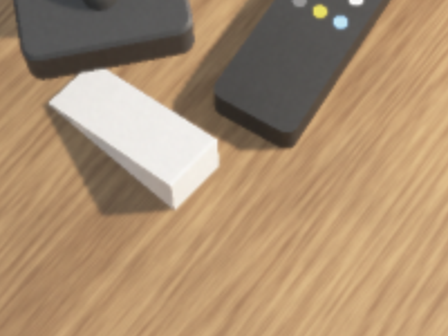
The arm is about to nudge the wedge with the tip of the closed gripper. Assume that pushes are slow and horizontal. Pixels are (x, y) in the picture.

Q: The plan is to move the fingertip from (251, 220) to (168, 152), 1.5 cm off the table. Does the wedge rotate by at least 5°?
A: No
